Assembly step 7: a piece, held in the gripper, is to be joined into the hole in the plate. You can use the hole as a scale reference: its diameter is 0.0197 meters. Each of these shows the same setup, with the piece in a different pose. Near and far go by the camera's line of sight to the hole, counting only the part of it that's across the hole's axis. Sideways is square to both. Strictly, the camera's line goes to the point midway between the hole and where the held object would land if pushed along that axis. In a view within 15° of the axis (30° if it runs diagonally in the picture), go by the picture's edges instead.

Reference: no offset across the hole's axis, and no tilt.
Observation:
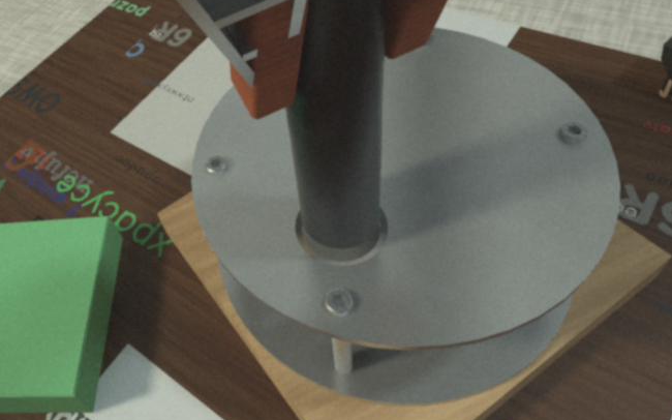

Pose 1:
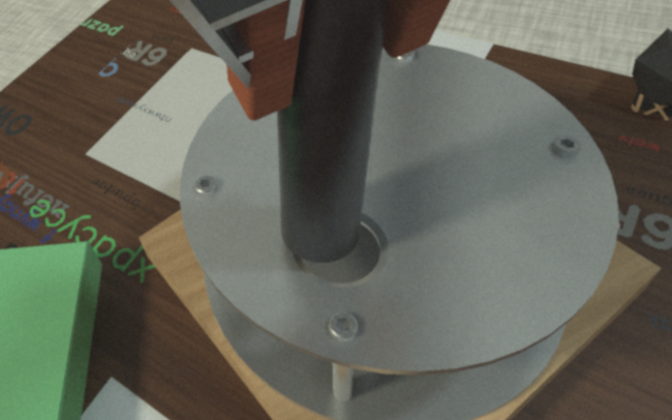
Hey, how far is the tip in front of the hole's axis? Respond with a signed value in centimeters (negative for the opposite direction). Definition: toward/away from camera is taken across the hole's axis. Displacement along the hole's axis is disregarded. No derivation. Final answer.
-0.24
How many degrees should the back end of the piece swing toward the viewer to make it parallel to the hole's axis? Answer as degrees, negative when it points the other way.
+3
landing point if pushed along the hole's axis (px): [319, 237]

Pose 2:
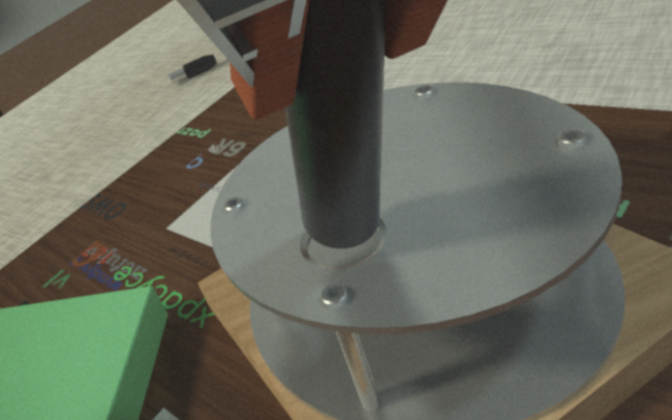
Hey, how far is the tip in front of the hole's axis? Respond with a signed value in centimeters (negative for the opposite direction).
+0.41
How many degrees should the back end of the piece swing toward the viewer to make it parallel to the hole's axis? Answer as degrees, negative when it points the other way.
-20
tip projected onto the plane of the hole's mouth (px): [349, 246]

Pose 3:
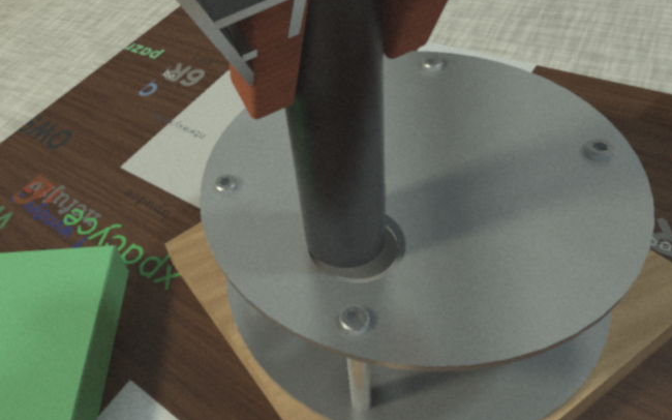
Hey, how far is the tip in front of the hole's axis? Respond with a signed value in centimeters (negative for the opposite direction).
-0.08
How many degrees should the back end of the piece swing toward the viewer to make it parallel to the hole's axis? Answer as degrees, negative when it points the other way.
0
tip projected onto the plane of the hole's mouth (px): [345, 240]

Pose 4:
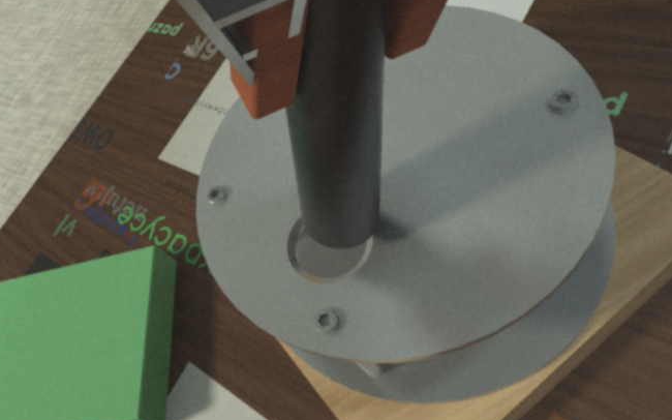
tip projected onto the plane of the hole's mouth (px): [349, 228]

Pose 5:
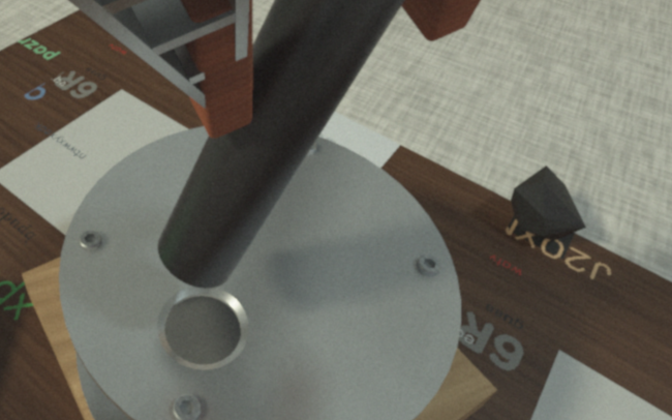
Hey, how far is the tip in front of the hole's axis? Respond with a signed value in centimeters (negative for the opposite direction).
-0.64
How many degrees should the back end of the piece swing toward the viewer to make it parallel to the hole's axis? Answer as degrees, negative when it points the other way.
+7
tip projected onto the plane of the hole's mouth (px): [193, 302]

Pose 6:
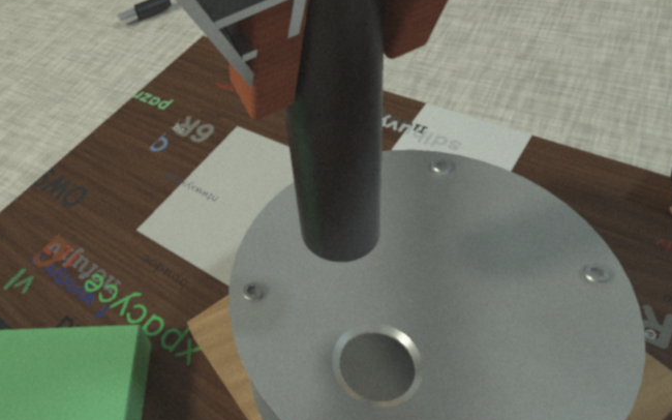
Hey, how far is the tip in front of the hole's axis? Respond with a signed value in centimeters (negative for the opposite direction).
-1.63
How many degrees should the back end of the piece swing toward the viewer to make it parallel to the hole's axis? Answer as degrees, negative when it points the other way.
0
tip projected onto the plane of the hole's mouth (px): [344, 307]

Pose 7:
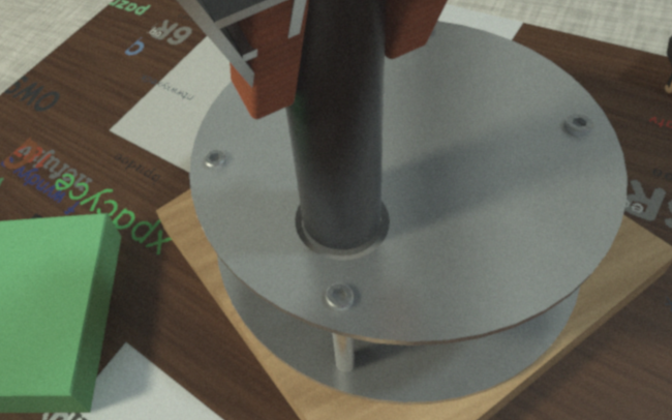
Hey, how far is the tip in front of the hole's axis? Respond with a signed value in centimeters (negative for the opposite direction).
-0.01
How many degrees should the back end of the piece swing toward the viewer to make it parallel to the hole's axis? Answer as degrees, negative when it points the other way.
0
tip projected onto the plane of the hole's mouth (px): [341, 219]
